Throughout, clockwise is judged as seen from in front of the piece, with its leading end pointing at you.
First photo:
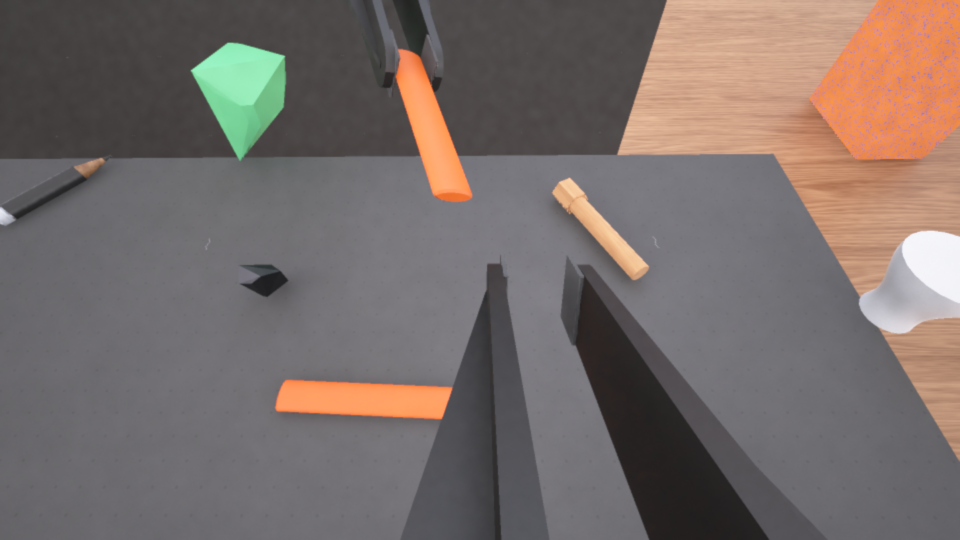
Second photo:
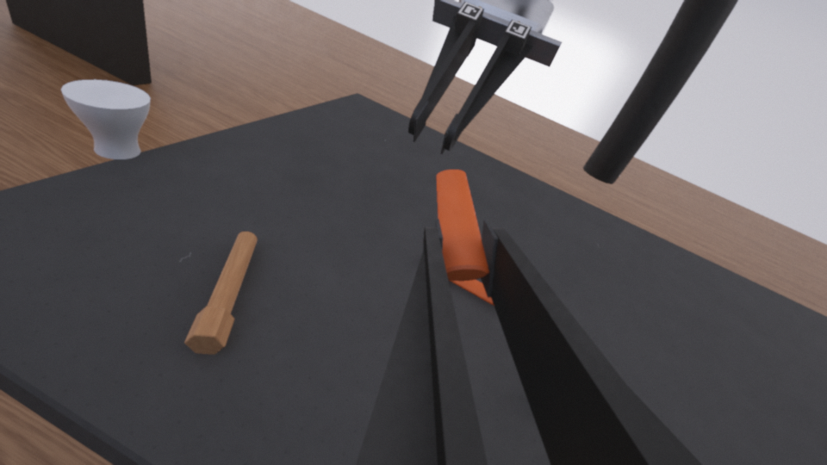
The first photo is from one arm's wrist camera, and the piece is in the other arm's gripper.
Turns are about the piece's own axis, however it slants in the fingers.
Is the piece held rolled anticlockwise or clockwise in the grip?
clockwise
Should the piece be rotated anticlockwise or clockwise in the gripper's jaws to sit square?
anticlockwise
